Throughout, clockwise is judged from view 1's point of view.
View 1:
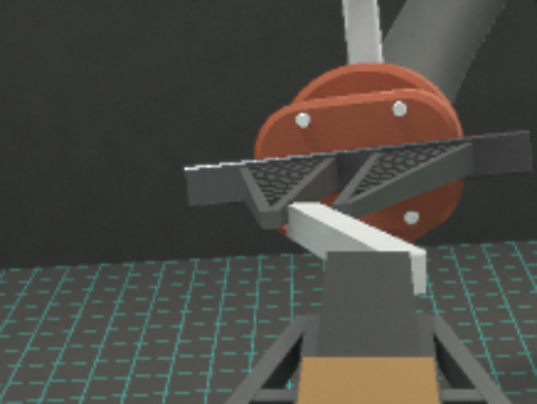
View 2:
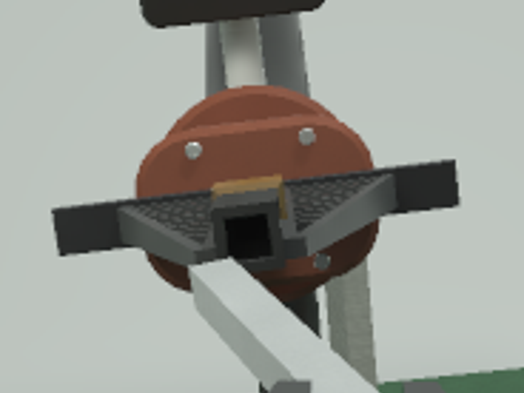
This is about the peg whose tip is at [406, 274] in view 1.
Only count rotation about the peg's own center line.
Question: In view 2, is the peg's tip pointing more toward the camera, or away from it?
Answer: away
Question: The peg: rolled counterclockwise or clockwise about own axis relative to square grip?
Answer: clockwise
